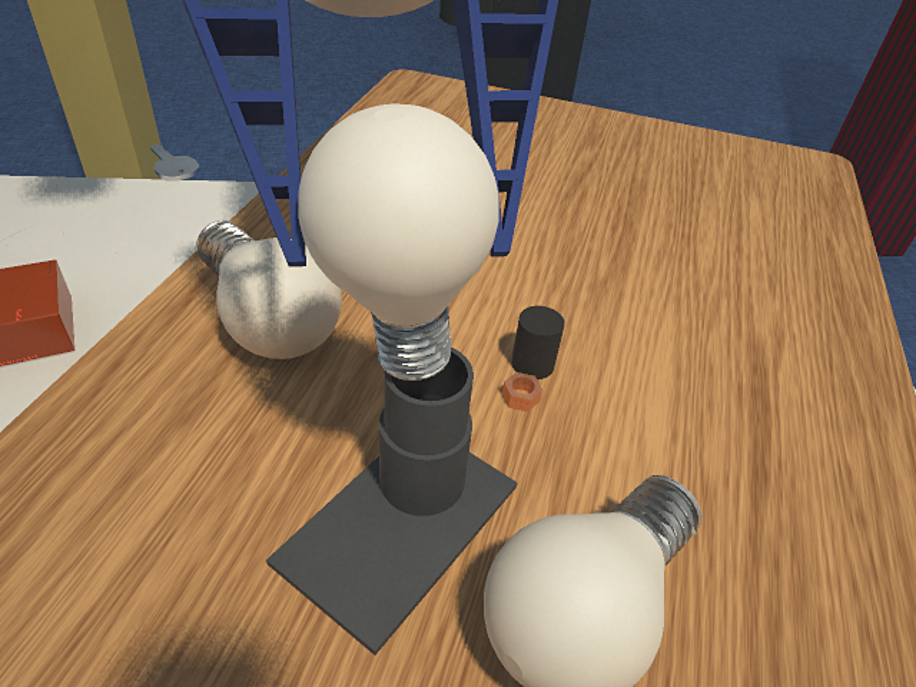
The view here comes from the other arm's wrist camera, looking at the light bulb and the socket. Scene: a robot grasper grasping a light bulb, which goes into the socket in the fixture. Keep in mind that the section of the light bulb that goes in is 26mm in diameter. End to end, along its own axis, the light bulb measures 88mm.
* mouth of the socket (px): (429, 372)
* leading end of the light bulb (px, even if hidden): (415, 355)
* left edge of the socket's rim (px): (390, 370)
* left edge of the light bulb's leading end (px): (381, 356)
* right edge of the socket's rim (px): (467, 374)
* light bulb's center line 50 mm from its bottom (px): (402, 236)
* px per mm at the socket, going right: 2.8
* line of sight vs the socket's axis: 45 degrees
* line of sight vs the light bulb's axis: 46 degrees
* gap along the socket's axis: 5.2 mm
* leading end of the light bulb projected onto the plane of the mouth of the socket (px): (414, 366)
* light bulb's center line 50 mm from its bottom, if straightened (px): (420, 235)
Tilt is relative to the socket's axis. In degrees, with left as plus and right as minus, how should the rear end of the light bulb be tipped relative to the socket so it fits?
-6°
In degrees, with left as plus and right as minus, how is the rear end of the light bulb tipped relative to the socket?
+6°
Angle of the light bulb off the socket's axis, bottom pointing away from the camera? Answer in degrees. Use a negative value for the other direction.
1
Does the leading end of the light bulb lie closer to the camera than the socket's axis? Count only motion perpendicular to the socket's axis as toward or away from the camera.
no
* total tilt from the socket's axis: 6 degrees
